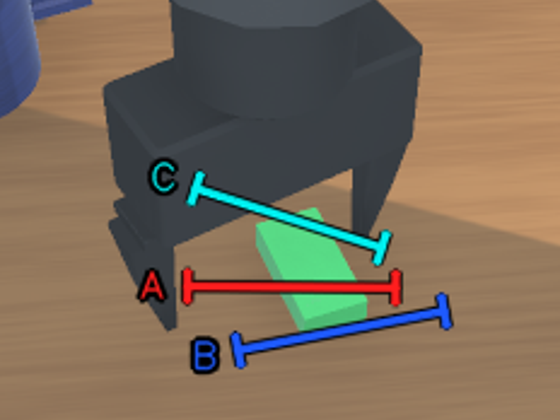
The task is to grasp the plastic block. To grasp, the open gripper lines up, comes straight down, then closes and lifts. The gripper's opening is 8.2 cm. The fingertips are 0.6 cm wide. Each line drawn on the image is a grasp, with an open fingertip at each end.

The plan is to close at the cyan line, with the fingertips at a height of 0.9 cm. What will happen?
It slips out as the fingers close.
